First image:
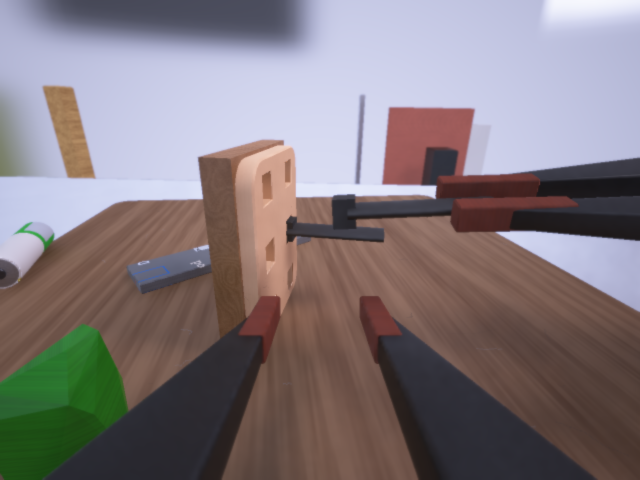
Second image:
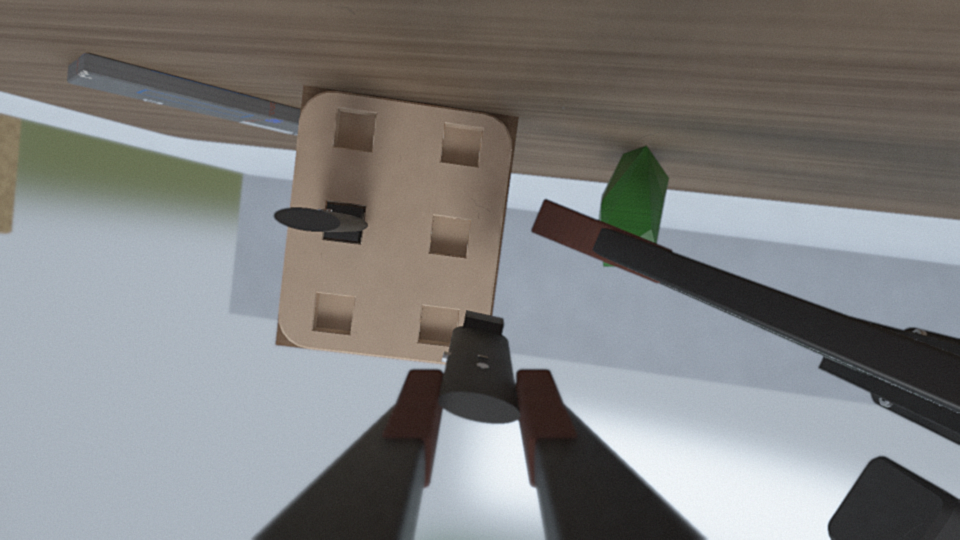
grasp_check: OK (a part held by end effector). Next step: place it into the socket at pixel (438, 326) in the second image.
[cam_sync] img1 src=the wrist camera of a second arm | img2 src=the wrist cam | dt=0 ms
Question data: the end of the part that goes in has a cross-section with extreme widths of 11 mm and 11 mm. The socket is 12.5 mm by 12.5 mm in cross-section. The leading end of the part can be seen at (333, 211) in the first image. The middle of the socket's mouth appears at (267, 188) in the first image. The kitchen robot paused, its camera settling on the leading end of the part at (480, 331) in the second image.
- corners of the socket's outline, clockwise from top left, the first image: (262, 176), (271, 170), (272, 199), (263, 207)
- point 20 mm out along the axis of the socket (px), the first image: (315, 191)
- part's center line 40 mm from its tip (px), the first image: (443, 207)
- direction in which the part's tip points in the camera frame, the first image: [-0.99, 0.03, 0.11]
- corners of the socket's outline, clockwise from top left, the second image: (422, 305), (459, 310), (454, 346), (417, 342)
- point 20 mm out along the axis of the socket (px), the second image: (438, 337)
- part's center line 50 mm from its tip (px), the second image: (479, 395)
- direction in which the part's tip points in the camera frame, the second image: [0.01, -0.15, 0.99]
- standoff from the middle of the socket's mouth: 28.9 mm
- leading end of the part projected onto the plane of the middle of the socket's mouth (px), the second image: (475, 316)
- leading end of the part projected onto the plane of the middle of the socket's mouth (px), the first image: (259, 207)

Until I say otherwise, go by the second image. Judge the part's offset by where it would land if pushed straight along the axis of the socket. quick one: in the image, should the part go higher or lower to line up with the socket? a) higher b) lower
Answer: b

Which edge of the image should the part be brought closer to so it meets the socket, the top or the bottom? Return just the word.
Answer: bottom

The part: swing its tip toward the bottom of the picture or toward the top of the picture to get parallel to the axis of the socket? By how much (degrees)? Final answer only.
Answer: down, 5 deg

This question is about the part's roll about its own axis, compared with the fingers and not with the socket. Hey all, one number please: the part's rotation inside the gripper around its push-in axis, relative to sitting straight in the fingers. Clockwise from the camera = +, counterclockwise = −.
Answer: 12°

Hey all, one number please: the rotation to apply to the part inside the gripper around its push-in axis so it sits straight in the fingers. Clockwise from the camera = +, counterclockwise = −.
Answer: -12°

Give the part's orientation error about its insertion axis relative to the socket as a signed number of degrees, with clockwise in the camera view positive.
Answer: 5°

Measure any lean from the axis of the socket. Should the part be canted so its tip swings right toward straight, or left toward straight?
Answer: Left

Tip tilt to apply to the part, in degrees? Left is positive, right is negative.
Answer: +4°
